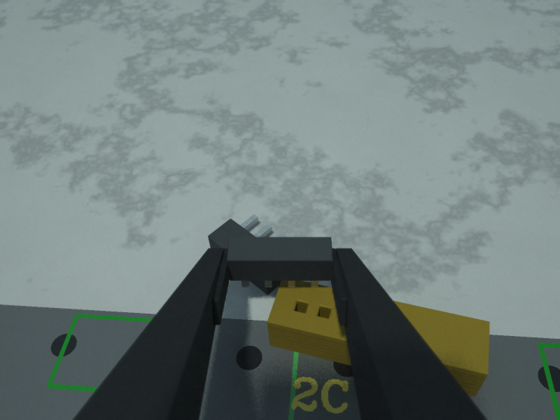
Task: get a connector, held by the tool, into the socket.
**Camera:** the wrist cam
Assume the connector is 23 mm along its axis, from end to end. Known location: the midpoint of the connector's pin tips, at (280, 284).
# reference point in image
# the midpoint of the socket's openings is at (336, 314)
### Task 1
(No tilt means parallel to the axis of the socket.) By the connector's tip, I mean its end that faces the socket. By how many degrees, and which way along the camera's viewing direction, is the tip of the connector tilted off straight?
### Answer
3.8° away from the camera
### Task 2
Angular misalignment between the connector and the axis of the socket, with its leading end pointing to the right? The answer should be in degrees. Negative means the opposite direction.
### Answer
-2.6
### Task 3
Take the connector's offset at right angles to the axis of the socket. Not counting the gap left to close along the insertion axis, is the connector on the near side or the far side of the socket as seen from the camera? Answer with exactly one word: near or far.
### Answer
far
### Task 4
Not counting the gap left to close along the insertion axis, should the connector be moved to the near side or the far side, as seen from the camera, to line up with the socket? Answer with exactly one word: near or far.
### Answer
near
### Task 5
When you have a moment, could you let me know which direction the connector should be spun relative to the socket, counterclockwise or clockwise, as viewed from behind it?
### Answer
Clockwise
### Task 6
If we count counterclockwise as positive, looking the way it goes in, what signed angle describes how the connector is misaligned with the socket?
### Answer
16.2°
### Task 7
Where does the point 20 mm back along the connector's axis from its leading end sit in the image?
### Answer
(280, 252)
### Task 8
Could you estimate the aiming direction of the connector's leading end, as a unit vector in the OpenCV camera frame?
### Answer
[0.00, 0.62, 0.79]
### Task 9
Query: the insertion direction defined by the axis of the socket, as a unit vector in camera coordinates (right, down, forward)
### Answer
[0.04, 0.67, 0.74]
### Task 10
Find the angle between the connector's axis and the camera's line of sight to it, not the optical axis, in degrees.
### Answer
30.1°
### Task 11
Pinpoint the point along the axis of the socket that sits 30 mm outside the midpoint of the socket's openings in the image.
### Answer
(339, 260)
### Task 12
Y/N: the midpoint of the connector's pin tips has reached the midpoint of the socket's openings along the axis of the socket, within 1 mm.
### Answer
yes
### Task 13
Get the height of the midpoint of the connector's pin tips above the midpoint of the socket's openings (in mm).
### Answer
0.8 mm
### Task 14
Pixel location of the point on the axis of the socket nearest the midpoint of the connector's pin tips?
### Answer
(336, 313)
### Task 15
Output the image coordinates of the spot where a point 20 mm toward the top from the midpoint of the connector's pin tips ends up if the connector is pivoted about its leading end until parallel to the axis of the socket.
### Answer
(277, 249)
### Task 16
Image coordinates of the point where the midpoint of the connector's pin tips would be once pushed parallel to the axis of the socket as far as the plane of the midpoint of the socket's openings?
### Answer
(280, 285)
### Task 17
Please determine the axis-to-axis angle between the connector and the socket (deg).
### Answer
4.6°
